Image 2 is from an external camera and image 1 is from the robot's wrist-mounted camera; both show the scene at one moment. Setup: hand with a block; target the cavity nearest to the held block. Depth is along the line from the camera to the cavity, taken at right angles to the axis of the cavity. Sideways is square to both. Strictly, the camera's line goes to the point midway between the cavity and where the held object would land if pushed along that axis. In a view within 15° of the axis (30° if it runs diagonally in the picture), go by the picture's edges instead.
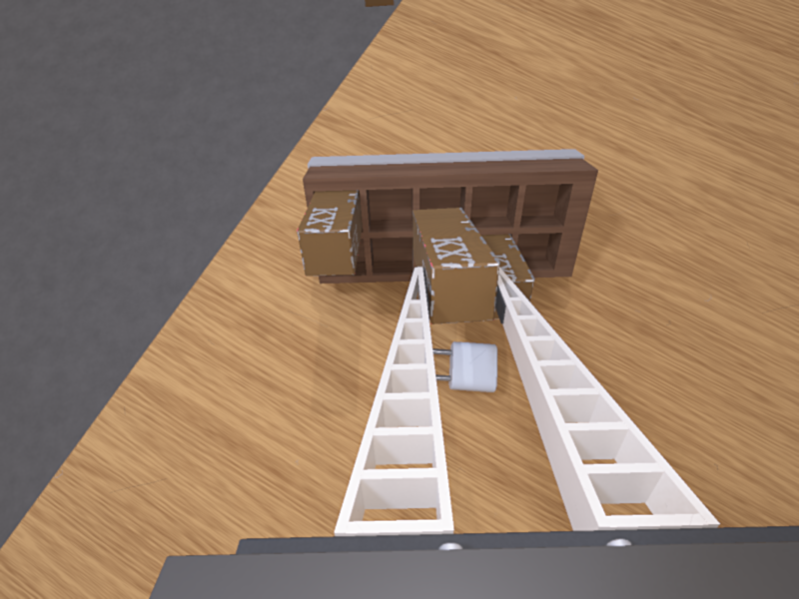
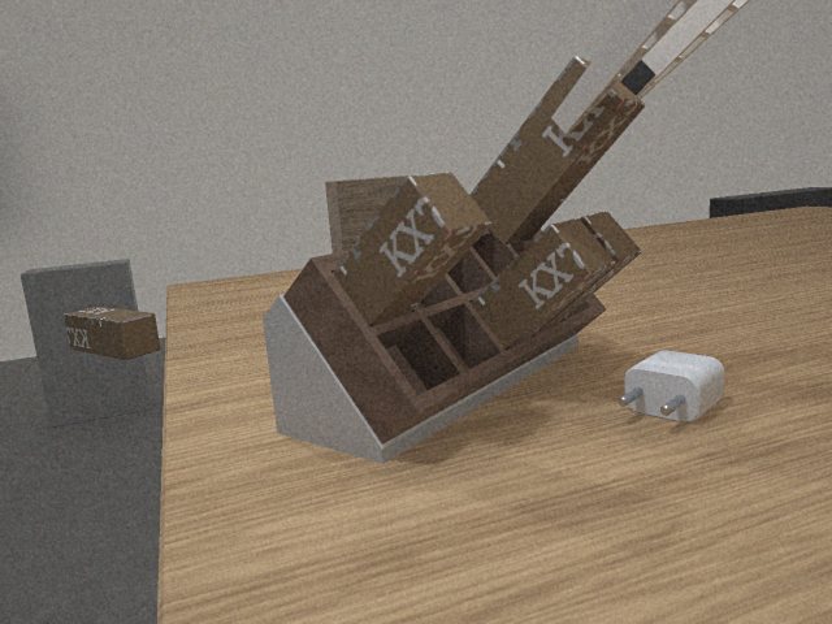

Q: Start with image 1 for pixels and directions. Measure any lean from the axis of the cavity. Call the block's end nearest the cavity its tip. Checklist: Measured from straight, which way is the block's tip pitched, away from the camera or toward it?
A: The tip is pitched 4° away from the camera.
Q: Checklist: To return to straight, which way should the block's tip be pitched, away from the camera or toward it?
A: The tip should be pitched 4° toward the camera.
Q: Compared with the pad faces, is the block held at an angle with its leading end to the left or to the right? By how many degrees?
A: 4° left
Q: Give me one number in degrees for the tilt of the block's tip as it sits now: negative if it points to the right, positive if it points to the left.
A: +5°
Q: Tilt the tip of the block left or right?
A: Right
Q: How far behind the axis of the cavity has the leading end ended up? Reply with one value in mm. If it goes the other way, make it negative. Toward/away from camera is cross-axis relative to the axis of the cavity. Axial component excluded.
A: -1.7
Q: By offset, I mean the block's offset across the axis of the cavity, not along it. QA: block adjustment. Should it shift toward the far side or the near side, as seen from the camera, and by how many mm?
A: Far side, 1.7 mm
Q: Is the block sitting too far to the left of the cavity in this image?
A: Yes
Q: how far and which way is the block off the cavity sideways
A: 6.3 mm left
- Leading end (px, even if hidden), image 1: (436, 231)
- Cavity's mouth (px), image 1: (441, 209)
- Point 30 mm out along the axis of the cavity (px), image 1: (446, 228)
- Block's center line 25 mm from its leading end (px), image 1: (443, 247)
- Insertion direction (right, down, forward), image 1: [-0.01, -0.57, 0.82]
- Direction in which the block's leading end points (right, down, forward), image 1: [-0.07, -0.49, 0.87]
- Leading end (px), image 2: (496, 222)
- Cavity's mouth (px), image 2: (462, 265)
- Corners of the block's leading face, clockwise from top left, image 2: (464, 205), (492, 202), (527, 239), (502, 244)
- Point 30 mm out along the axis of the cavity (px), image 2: (499, 227)
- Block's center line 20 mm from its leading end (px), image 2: (522, 190)
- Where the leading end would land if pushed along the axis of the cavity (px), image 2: (455, 267)
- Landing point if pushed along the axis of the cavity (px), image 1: (432, 209)
